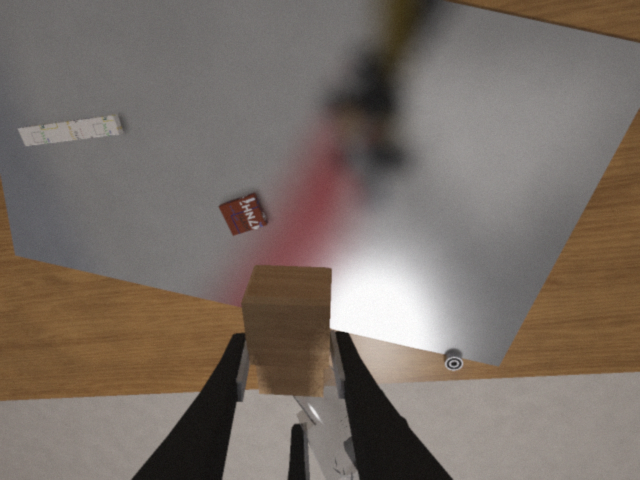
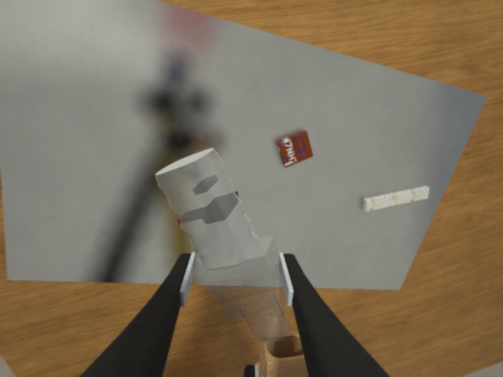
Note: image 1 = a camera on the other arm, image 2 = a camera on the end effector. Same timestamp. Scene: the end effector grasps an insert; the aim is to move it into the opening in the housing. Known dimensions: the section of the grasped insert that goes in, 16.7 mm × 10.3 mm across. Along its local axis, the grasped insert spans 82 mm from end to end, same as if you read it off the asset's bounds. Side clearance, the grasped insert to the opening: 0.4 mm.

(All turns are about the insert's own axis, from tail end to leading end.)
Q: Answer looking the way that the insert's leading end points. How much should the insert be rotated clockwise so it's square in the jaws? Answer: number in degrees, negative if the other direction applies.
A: -22
